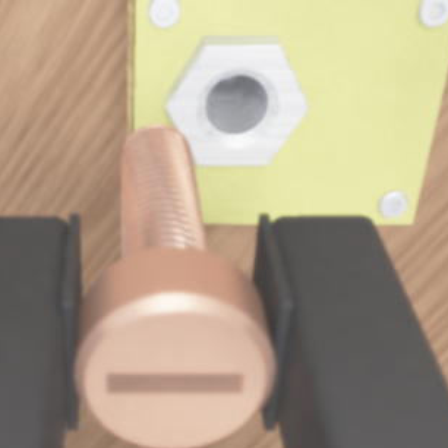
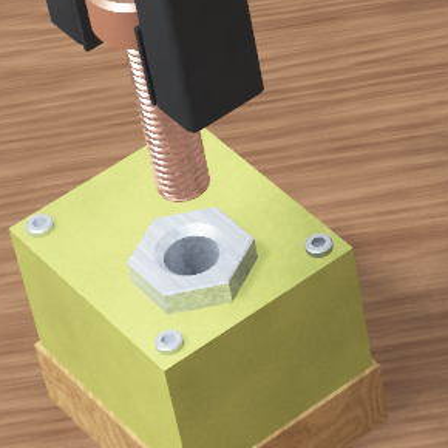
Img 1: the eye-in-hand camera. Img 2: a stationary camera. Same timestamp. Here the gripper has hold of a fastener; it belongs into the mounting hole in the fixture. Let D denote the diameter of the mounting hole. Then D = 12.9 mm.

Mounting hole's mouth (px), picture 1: [237, 109]
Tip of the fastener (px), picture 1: [156, 155]
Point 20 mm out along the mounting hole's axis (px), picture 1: [248, 151]
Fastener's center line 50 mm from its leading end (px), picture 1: [171, 335]
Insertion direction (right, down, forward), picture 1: [0.02, -0.60, 0.80]
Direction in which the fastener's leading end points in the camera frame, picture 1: [0.02, -0.61, 0.79]
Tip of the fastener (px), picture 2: [183, 184]
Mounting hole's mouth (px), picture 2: [190, 249]
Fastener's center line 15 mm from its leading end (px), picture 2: [172, 133]
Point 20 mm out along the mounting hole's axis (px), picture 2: [176, 186]
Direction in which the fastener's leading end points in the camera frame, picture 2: [0.08, 0.77, 0.64]
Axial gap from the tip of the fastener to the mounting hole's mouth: 37.4 mm
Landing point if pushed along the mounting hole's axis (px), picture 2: [210, 305]
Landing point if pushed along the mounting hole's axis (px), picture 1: [151, 74]
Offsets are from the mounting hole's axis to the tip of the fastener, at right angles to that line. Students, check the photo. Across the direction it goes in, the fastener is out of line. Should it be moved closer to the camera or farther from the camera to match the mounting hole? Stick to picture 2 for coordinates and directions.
Farther
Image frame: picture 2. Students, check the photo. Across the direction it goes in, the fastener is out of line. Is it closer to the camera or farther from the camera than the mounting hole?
Closer
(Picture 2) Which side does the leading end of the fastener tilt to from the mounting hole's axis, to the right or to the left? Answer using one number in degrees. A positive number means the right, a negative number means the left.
0
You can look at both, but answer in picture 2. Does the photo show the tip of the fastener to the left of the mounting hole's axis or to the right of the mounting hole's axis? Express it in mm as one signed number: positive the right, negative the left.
1.6
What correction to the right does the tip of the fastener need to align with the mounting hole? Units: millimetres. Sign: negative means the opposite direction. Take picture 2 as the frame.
-1.6
